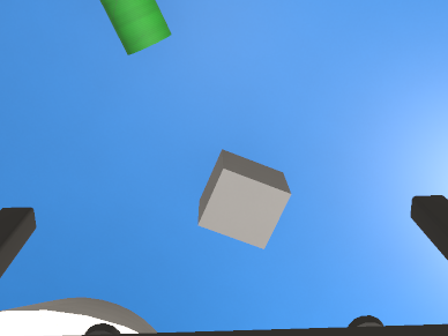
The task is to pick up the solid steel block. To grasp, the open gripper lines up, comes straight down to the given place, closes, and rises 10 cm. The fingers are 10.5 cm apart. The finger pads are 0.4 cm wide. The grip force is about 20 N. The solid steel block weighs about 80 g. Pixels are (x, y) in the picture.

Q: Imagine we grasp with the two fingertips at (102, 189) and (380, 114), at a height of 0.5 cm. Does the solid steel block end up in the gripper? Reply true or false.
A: false
